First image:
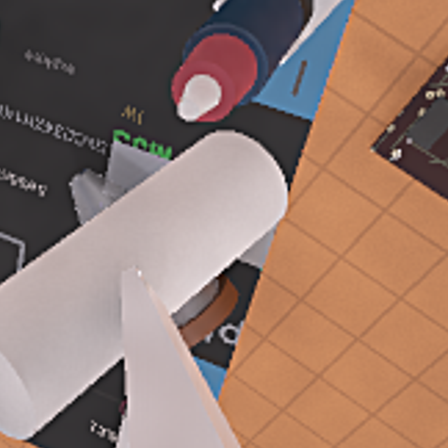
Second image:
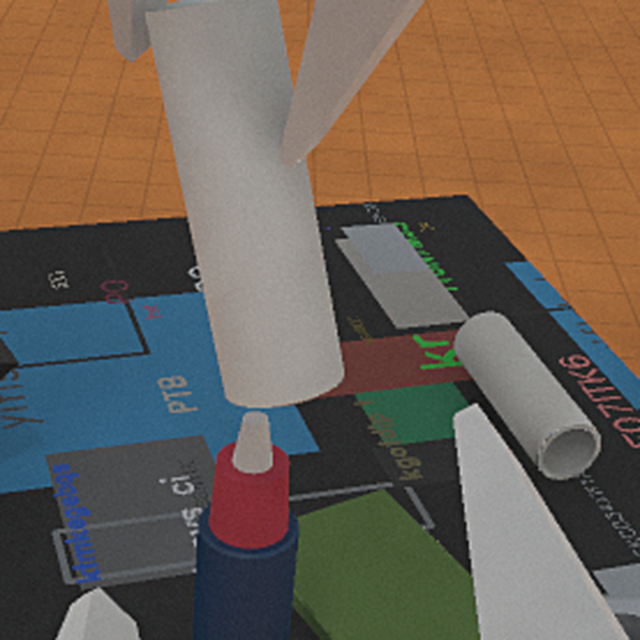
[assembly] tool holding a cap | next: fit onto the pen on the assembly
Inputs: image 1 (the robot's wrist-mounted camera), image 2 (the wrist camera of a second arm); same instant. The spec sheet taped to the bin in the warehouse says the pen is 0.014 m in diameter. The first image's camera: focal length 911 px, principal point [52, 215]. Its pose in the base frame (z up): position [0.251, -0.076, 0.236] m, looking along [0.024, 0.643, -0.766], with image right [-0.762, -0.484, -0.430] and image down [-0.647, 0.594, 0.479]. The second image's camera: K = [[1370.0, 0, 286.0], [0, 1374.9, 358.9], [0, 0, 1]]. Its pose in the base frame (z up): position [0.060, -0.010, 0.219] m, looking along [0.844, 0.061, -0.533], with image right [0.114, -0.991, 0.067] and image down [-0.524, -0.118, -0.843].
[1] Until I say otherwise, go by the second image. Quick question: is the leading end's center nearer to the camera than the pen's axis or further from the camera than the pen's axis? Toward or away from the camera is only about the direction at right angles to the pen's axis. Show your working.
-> The second image: leading end at [285, 385], pen at [255, 418]
The first image: leading end at [240, 180], pen at [188, 110]
Let g be the gap along the axis, d the offset away from the second image's camera, and s the offset to the right in the second image
s ≈ 4.3 mm
In the second image it looks 5.3 mm out along the axis: 0.82 g + 0.57 d - 0.01 s = 5.3
In the first image it looks 14.0 mm across the axis (right is positive): -1.0 d - 0.05 s = 14.0
Solving: g = 16.4 mm, d = -14.2 mm
=> Nearer
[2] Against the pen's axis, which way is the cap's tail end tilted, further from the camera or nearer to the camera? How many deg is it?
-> Further, 13°
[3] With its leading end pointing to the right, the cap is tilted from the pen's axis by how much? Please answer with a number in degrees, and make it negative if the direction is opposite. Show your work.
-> Leading end at [285, 385]
50 mm back along its center line: [220, 55]
If it were straight, that would be at [310, 70]
The difference has a component of 92.1 px to the left
At about 7.3 px/mm, that's 92.1 / 7.3 = 12.6 mm
Its tail end leans asin(12.6 / 50) = 15° that way, so its leading end points to the right
=> 15
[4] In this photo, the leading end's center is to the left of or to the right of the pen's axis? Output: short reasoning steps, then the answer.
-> Leading end at [285, 385], pen at [255, 418]
Gap along the axis ≈ 16.4 mm
Pushed straight on, it lands at [278, 471]
Its miss has a component of 26.3 px to the right
Scale that way ≈ 6.13 px/mm
Offset = 26.3 / 6.13 = 4.3 mm
=> Right
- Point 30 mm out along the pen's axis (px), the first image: [128, 183]
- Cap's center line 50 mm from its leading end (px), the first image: [28, 348]
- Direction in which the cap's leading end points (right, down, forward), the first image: [0.69, -0.48, 0.54]
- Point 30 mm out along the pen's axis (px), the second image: [266, 259]
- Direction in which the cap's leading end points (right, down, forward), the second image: [0.18, 0.93, 0.31]
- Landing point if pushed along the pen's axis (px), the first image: [265, 139]
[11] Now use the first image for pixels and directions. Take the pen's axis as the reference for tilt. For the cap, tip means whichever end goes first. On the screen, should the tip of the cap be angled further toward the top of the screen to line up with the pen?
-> No
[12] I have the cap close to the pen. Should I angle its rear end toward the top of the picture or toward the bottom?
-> Top
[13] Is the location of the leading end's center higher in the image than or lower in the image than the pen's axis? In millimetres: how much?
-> Lower, 2.8 mm
